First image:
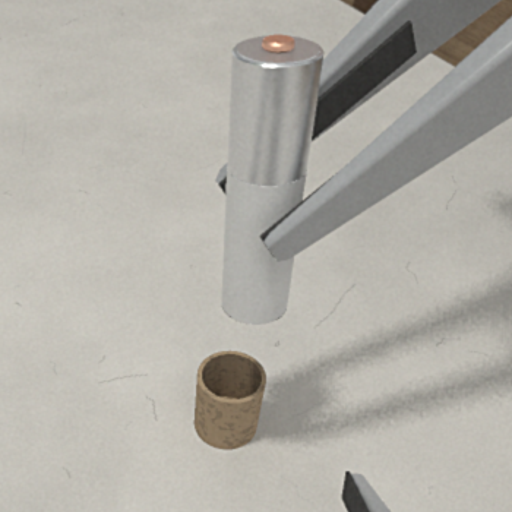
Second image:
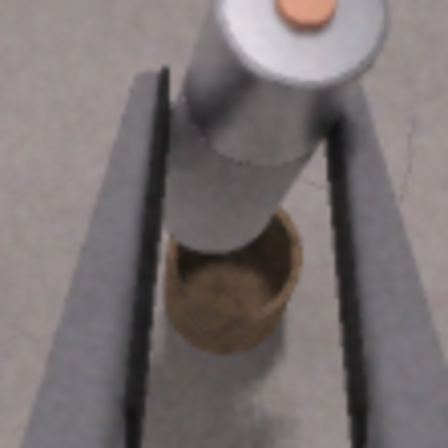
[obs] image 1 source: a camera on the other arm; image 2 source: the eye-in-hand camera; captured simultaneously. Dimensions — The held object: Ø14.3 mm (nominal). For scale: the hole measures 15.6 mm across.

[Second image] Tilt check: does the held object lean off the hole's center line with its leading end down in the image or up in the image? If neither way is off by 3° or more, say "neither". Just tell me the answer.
neither
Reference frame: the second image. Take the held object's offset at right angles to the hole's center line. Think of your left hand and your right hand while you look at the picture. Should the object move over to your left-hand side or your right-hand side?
It should move over to the right-hand side.
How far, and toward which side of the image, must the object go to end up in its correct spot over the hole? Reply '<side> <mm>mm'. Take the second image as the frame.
right 5mm
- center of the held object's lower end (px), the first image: (254, 304)
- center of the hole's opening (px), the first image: (231, 376)
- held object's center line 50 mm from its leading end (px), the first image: (277, 48)
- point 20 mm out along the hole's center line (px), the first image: (239, 319)
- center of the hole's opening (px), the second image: (234, 254)
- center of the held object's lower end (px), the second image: (212, 190)
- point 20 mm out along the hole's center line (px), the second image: (246, 210)
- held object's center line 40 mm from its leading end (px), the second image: (279, 53)
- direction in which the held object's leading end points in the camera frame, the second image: [-0.18, 0.47, 0.87]
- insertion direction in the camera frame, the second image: [-0.10, 0.47, 0.87]
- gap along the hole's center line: 28 mm
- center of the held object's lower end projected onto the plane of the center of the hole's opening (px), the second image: (200, 255)
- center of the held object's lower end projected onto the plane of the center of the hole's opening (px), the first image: (241, 388)
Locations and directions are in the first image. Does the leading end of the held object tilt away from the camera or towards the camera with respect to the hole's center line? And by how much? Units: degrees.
towards, 4°
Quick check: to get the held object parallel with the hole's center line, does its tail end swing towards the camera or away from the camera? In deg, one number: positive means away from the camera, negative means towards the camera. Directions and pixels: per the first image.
-4
